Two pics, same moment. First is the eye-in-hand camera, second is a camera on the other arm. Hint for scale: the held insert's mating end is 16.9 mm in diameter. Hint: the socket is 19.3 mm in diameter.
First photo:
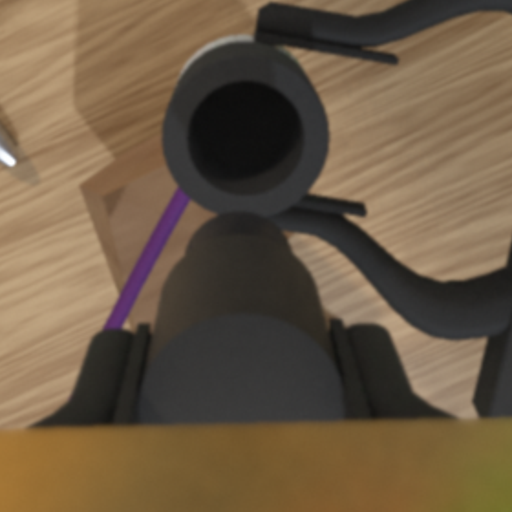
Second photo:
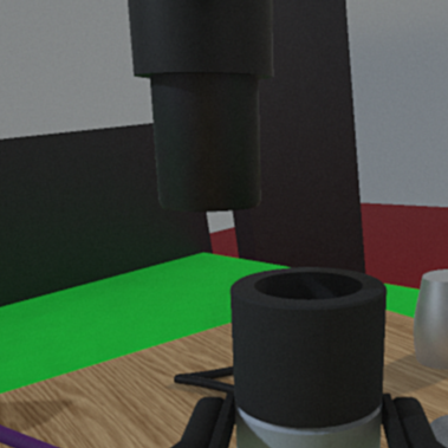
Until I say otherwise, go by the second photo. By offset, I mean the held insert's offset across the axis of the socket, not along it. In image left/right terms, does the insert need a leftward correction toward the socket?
No
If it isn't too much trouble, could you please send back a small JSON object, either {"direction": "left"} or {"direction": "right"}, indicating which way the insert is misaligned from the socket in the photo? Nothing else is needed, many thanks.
{"direction": "left"}
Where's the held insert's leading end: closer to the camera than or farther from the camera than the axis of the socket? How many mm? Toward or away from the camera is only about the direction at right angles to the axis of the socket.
closer, 0.2 mm
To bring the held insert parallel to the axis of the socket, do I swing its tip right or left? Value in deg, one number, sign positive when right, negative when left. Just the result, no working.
0
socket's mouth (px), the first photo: [245, 139]
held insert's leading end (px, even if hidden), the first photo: [238, 262]
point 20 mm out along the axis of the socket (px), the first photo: [247, 167]
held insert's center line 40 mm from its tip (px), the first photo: [241, 379]
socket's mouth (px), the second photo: [308, 284]
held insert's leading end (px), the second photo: [210, 205]
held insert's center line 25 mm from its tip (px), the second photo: [202, 42]
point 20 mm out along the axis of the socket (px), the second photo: [308, 168]
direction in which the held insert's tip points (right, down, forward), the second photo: [0.00, 0.95, 0.31]
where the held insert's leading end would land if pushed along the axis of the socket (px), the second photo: [214, 286]
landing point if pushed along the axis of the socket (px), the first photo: [238, 234]
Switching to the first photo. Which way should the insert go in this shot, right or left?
It should go right.
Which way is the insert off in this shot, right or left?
It's off to the left.
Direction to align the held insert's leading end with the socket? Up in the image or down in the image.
up
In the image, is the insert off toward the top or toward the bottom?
Bottom
